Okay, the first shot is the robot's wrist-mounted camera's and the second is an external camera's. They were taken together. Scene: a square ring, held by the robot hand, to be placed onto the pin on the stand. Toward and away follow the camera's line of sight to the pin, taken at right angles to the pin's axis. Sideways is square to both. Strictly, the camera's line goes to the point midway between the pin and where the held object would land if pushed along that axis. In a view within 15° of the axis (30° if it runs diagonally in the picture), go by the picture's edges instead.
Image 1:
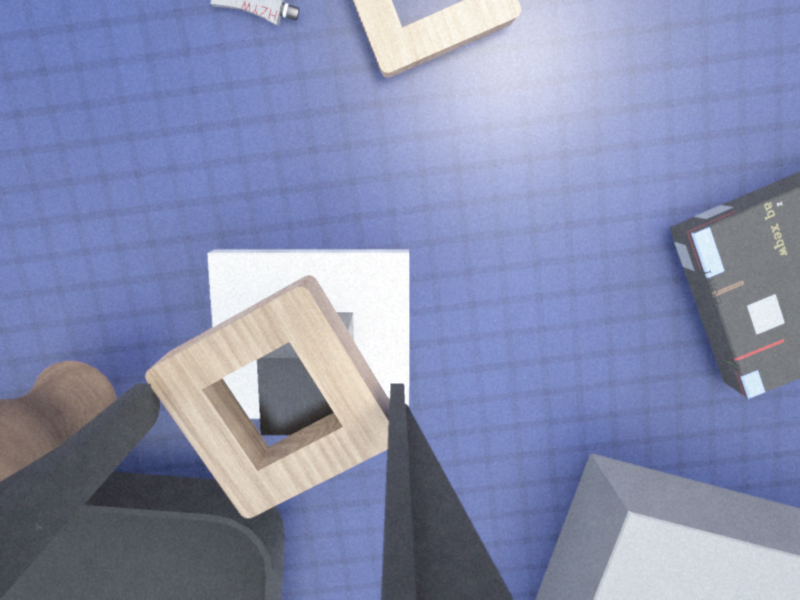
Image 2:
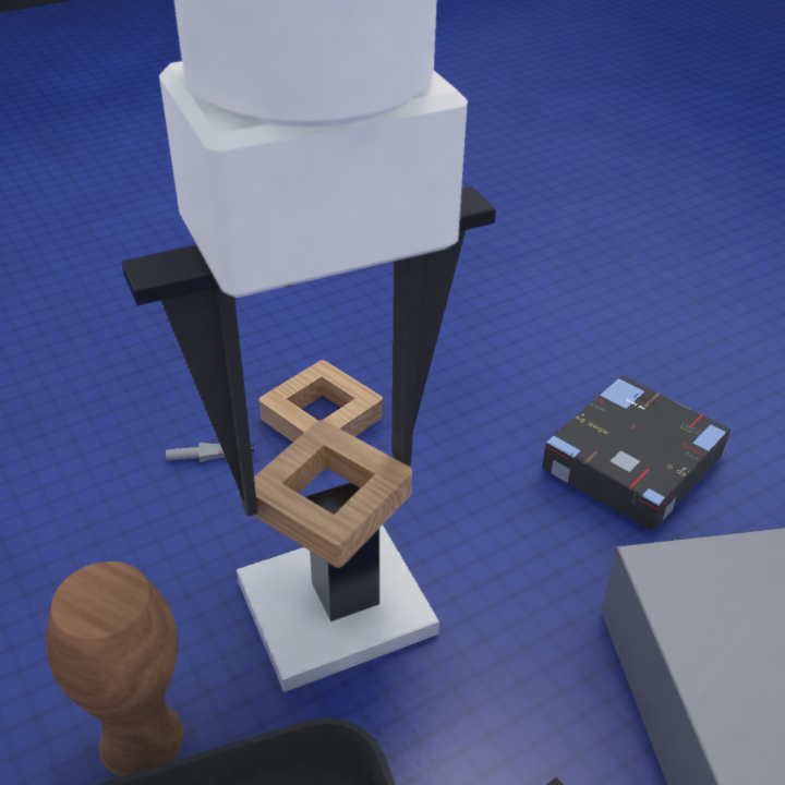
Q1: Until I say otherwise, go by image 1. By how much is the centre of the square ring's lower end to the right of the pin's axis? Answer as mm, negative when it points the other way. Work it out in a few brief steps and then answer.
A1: Leading end at [283, 387], pin at [299, 397]
Gap along the axis ≈ 1.6 mm
Pushed straight on, it lands at [284, 385]
Its miss has a component of 18.4 px to the left
Scale that way ≈ 3.71 px/mm
Offset = 18.4 / 3.71 = 5.0 mm
Answer: -5.0
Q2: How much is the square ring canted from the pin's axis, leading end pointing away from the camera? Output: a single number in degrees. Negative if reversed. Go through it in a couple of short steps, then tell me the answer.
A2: If it were straight, the square ring would be seen about 22° from end-on
It's seen about 25° from end-on
Its rear end leans 25 - 22 = 3° further from the camera, so its leading end points nearer to the camera
Answer: -3
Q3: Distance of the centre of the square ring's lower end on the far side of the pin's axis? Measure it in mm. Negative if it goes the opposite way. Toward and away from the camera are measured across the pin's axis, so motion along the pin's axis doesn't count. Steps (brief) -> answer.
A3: Image 1: leading end at [283, 387], pin at [299, 397]
Image 2: leading end at [330, 501], pin at [342, 507]
Let g be the gap along the axis, d the offset away from image 1's camera, and s the offset to the right in image 1
s ≈ -5.0 mm
In image 1 it looks -0.7 mm out along the axis: 0.38 g + 0.92 d + 0.03 s = -0.7
In image 2 it looks 2.2 mm out along the axis: 0.68 g - 0.73 d - 0.06 s = 2.2
Solving: g = 1.5 mm, d = -1.2 mm
Answer: -1.2
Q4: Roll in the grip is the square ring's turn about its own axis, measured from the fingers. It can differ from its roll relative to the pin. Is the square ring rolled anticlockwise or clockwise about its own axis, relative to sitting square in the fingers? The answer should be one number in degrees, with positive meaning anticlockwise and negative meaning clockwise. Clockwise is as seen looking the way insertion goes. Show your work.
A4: Across its leading end, its midline runs from [235, 314] to [328, 457]
Square in the fingers, that would run from [279, 303] to [287, 466]
So it's rolled about 29° anticlockwise
Answer: 29
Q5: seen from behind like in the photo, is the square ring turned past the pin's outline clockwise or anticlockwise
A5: anticlockwise
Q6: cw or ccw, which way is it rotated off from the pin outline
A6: ccw
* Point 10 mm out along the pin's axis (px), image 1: [293, 411]
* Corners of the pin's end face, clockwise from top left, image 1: [256, 357], [339, 357], [341, 435], [260, 435]
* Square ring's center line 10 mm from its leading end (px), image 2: [329, 484]
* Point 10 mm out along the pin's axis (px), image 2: [342, 489]
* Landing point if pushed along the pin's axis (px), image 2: [330, 504]
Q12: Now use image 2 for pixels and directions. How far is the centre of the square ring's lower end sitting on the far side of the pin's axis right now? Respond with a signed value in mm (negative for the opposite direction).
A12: 1.7
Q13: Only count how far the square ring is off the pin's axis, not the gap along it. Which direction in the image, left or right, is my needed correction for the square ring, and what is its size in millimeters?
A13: Right, 4.8 mm
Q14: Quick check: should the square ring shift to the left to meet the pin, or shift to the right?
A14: It should shift to the right.
